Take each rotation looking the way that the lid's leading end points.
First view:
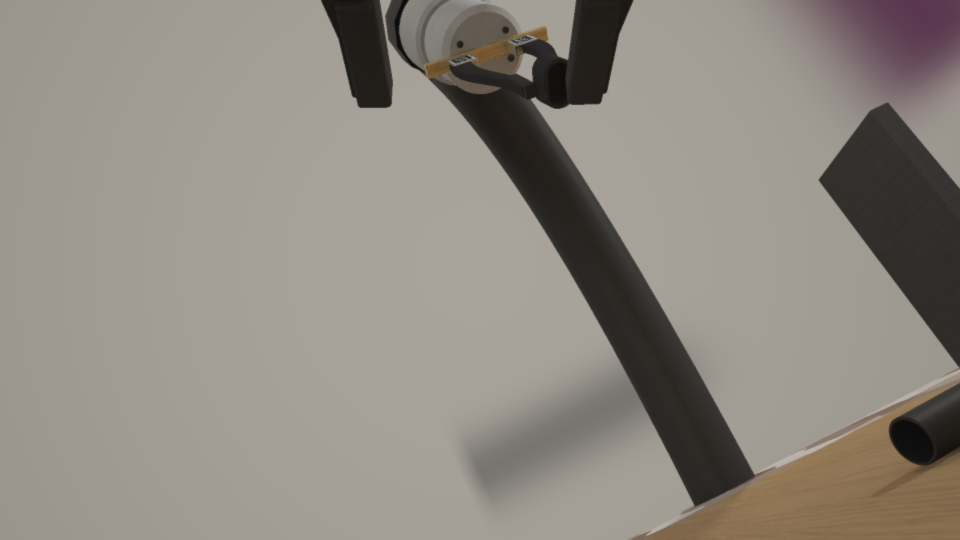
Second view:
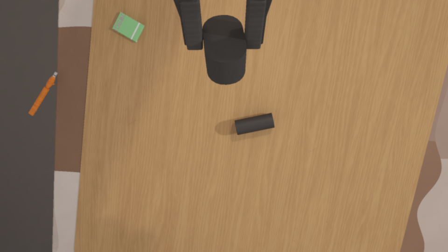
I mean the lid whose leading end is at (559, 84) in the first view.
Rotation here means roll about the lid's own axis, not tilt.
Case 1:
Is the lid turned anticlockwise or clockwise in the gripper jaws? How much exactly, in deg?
Anticlockwise, 6.7°
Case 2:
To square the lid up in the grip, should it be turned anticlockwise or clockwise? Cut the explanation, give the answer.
Clockwise
